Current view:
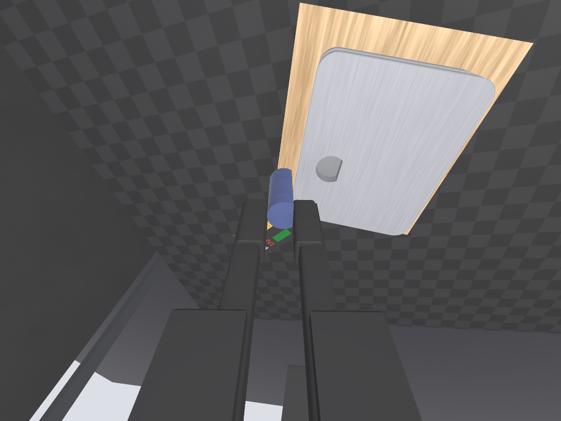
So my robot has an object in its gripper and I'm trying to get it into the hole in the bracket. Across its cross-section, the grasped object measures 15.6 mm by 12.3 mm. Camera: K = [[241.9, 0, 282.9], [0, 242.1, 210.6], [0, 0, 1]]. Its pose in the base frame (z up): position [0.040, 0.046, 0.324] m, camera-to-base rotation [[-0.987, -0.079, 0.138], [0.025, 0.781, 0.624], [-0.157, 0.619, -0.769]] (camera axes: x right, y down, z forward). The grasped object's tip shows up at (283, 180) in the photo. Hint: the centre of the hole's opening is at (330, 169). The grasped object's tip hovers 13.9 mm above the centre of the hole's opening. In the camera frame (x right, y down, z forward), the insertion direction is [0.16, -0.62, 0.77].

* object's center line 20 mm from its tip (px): (283, 199)
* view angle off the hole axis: 29°
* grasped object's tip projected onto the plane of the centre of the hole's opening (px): (287, 168)
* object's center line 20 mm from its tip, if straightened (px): (277, 200)
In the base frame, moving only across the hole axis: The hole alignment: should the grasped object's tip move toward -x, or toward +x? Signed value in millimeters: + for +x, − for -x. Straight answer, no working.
-26.7
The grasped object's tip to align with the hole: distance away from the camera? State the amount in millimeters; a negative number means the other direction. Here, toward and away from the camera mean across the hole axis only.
-3.6
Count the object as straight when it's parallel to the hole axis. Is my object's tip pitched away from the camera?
Yes.
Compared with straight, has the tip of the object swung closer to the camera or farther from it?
farther
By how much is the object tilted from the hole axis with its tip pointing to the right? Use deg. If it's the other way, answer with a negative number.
-9
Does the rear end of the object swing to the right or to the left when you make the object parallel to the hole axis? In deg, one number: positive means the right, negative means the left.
-9
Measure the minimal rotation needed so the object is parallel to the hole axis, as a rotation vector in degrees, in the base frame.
[-2, 9, 0]
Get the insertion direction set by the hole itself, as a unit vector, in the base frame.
[0.00, 0.00, -1.00]
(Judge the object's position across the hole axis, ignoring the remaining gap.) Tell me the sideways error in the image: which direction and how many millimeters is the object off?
Left, 26.5 mm
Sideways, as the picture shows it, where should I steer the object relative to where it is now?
Further right
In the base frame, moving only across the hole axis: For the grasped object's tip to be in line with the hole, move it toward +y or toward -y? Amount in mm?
1.0 mm -y
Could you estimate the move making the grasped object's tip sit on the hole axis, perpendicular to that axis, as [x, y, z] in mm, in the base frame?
[-26.7, -1.0, 0.0]
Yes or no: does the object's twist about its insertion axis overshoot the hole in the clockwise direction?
No
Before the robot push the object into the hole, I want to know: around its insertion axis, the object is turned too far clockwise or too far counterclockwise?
Too far counterclockwise
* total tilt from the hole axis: 9°
